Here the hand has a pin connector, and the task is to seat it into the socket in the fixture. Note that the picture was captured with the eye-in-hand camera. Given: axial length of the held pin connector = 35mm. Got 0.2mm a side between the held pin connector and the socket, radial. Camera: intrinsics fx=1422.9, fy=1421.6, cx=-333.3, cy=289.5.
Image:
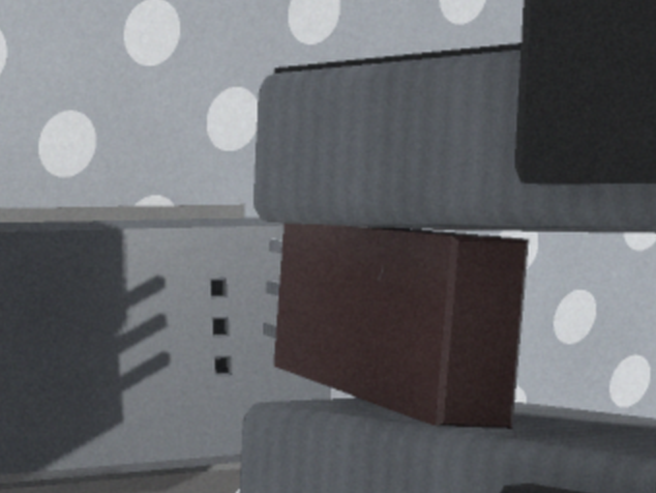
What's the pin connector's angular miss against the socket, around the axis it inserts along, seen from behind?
4 degrees clockwise
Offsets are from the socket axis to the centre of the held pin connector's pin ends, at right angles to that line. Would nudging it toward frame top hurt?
Yes
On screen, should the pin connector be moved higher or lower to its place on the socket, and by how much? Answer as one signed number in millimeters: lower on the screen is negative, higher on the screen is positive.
-3.3 mm
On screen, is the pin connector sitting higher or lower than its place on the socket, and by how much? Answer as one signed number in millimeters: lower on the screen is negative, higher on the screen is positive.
+3.3 mm
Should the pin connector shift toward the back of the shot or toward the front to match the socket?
Toward the back
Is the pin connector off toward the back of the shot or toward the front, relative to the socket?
Toward the front
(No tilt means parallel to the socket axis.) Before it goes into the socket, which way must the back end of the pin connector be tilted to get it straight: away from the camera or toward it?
The back end must be tilted 22° away from the camera.
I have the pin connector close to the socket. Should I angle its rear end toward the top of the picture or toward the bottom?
Top
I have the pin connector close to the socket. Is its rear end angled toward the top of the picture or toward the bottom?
Bottom
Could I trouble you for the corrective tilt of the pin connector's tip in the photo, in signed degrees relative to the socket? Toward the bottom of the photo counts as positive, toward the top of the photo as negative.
+6°
